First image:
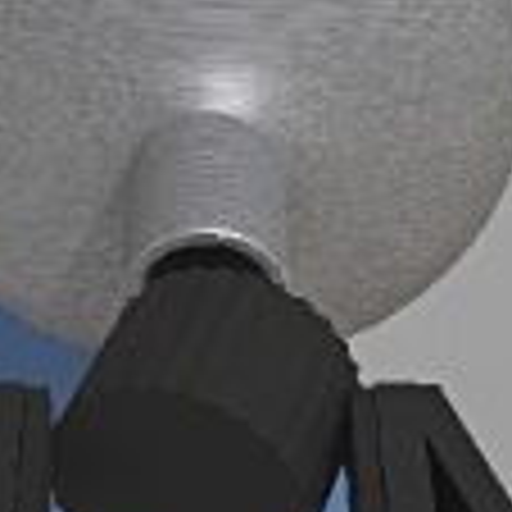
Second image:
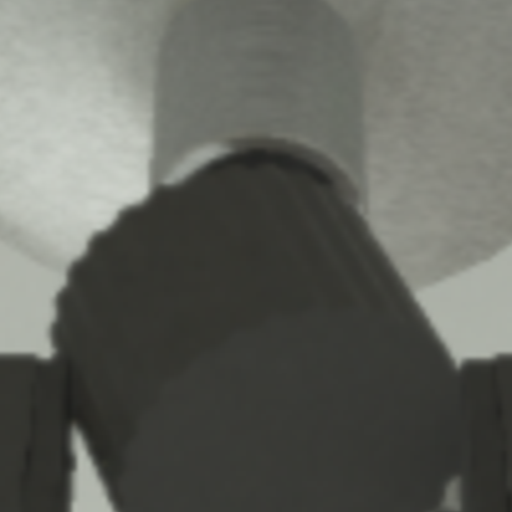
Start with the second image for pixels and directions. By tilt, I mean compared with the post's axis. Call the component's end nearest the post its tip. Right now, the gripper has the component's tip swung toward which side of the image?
Left
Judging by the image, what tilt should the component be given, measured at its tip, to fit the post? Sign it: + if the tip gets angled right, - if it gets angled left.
18.7°
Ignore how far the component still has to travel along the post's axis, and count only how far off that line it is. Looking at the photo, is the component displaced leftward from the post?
Yes
